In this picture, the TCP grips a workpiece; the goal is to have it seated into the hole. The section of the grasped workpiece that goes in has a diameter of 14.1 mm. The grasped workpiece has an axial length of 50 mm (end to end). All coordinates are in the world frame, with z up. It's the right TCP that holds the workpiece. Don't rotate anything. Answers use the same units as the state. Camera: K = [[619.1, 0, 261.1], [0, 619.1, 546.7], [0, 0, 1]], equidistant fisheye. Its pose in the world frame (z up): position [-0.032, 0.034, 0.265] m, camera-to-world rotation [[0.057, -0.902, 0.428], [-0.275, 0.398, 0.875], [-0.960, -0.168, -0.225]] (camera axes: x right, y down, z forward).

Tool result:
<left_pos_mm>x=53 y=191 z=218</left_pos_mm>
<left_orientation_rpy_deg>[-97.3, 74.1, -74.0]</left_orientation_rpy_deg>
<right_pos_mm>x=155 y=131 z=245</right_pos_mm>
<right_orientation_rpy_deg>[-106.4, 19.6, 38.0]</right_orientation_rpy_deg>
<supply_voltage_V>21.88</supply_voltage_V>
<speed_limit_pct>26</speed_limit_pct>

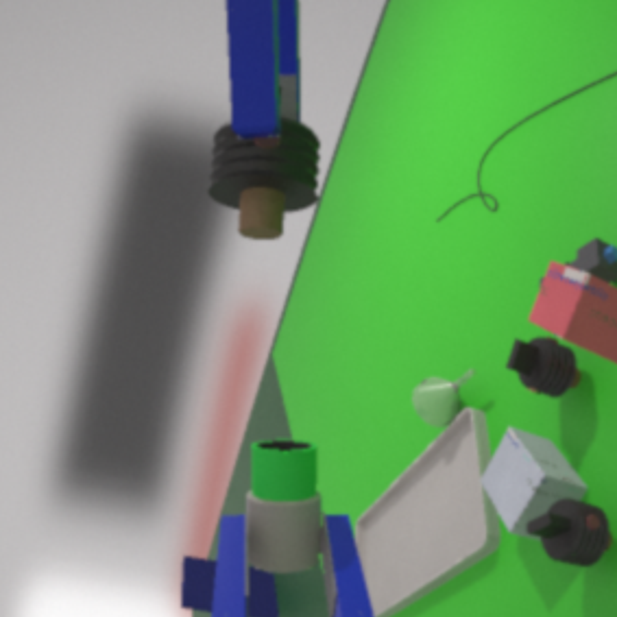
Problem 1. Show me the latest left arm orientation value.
[-97.3, 74.1, -74.0]
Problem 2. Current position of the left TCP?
x=53 y=191 z=218
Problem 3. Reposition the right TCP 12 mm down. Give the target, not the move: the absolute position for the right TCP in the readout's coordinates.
x=155 y=131 z=233
